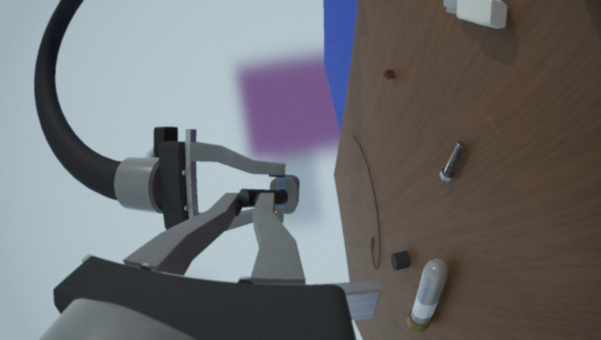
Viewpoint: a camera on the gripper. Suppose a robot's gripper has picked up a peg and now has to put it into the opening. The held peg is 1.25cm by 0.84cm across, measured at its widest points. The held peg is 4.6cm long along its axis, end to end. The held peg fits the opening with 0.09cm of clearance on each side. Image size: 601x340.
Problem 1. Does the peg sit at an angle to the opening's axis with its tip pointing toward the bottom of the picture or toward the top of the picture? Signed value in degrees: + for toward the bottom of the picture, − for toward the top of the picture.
13
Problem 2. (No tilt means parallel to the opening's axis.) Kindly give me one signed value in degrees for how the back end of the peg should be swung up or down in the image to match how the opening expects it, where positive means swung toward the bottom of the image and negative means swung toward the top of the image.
+13°
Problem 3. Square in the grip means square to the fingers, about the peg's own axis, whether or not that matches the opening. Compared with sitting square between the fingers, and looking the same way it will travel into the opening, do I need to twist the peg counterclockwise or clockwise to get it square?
clockwise
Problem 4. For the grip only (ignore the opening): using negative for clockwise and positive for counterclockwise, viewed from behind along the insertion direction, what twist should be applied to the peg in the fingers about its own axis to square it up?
-10°
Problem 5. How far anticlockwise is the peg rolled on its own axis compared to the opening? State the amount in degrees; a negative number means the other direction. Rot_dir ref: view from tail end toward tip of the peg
16
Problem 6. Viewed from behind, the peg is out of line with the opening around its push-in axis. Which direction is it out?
Counterclockwise
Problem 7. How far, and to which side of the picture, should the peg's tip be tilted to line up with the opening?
17° to the left
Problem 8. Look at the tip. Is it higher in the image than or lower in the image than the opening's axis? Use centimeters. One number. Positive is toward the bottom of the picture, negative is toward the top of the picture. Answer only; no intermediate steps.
-0.31
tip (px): [278, 197]
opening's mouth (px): [282, 196]
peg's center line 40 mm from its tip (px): [249, 198]
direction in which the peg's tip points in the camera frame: [0.39, 0.09, 0.92]
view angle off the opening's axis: 19°
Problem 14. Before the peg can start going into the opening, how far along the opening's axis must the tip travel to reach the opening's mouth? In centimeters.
Hard to tell from this far: probably 0.20 to 2.30 cm. A closer look would settle it.
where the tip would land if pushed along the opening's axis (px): [281, 193]
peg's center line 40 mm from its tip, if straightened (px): [265, 213]
